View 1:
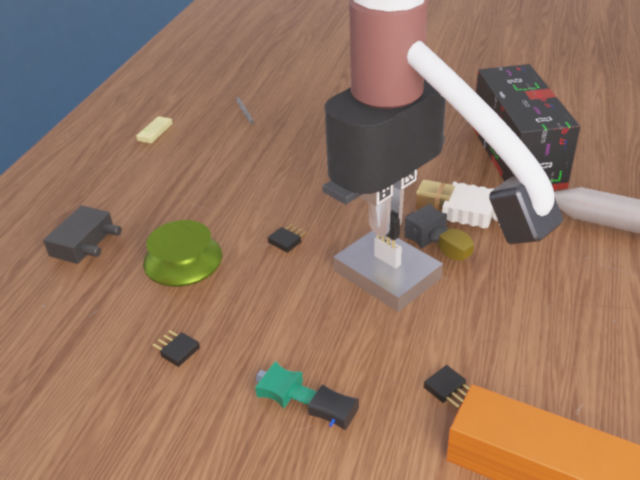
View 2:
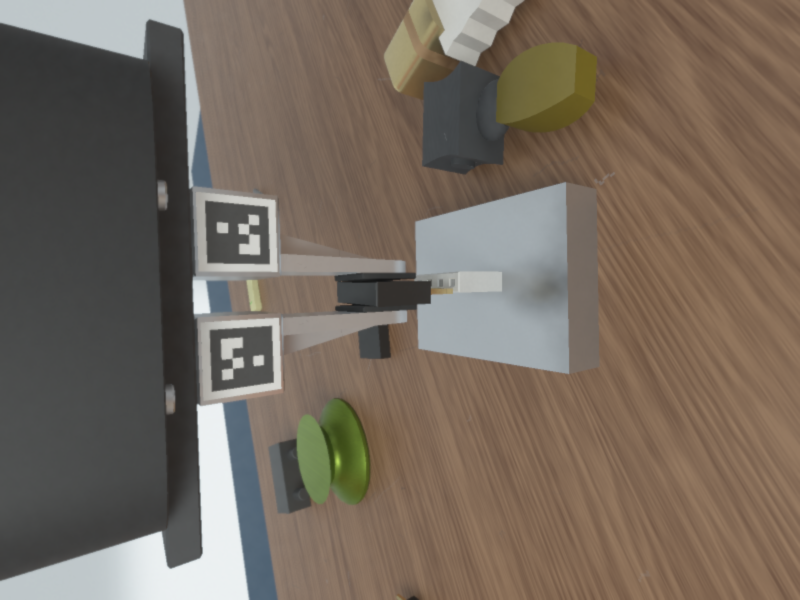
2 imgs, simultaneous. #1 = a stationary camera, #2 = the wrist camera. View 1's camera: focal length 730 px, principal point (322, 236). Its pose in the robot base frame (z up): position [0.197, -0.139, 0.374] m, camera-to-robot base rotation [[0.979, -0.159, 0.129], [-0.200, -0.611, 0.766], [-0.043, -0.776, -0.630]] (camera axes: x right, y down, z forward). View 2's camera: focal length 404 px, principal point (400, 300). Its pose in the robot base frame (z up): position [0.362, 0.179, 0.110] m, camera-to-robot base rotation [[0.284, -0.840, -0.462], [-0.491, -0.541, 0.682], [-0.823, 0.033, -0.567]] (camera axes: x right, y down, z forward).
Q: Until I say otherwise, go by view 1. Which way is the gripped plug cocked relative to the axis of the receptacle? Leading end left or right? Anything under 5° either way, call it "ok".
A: ok
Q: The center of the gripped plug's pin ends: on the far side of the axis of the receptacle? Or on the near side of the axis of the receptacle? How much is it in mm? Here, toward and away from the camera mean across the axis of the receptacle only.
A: 1.6 mm to the near side
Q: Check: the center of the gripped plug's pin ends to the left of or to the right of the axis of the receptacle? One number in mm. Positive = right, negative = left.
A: -1.5
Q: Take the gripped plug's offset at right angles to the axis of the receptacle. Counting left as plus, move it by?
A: -1.5 mm
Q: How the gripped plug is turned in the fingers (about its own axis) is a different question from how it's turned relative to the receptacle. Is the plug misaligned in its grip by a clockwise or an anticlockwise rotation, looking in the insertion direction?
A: Clockwise
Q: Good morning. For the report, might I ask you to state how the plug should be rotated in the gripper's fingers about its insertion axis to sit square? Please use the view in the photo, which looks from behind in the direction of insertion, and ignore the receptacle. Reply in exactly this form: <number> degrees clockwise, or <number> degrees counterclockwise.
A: 3 degrees counterclockwise
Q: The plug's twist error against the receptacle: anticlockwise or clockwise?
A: The twist error is clockwise.
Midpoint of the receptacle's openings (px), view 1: (387, 241)
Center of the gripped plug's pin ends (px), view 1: (385, 243)
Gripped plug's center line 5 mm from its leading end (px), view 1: (385, 237)
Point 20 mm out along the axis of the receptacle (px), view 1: (388, 220)
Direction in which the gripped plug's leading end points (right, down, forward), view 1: [0.04, 0.77, 0.64]
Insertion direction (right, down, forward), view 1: [0.04, 0.78, 0.63]
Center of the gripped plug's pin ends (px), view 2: (434, 290)
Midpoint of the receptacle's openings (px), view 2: (434, 283)
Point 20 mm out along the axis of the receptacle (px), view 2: (378, 283)
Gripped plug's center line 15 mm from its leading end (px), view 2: (392, 291)
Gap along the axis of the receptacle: 0.3 mm
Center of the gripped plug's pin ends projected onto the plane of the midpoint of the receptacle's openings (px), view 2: (434, 290)
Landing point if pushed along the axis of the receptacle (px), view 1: (385, 243)
